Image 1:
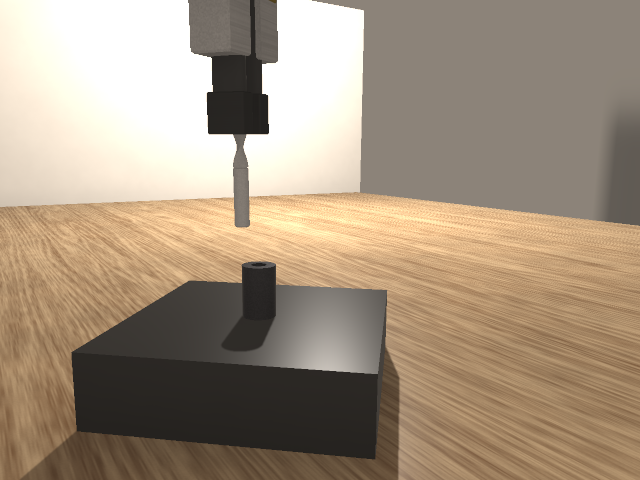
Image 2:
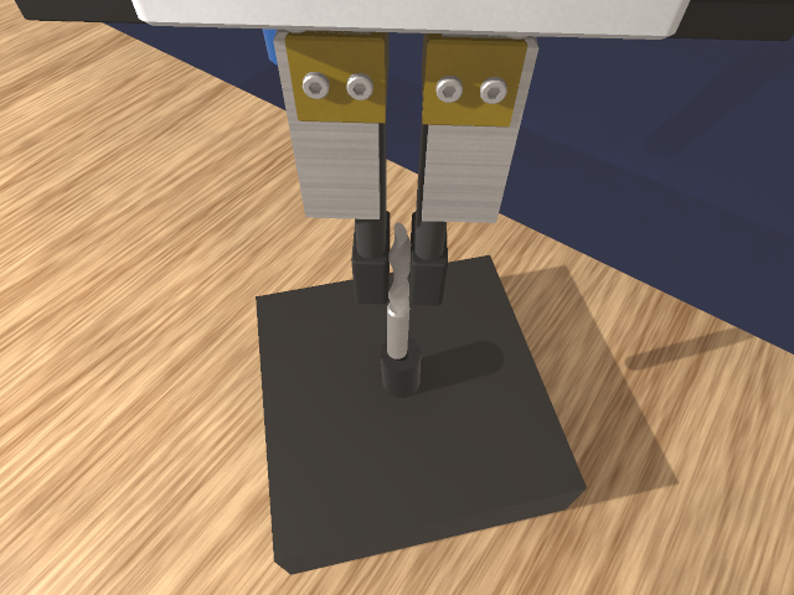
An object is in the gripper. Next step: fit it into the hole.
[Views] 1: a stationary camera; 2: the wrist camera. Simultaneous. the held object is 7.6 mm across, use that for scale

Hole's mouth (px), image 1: x=258, y=264
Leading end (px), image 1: x=242, y=226
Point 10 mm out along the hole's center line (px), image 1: x=258, y=245
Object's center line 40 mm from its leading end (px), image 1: x=240, y=146
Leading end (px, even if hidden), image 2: x=397, y=351
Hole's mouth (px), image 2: x=400, y=352
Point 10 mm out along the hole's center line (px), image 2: x=400, y=340
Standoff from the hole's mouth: 19 mm
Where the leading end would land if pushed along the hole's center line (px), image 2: x=397, y=373
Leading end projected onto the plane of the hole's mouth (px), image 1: x=242, y=262

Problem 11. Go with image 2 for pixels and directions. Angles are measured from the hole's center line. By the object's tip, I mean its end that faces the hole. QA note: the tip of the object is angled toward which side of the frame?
Left

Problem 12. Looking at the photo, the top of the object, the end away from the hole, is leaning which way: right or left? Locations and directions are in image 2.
right

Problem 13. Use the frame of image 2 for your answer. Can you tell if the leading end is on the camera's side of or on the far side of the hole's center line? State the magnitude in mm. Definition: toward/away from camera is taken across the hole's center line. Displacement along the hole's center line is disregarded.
Camera's side, 10 mm

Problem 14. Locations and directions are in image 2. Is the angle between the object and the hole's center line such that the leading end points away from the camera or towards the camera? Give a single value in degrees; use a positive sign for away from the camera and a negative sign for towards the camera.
0
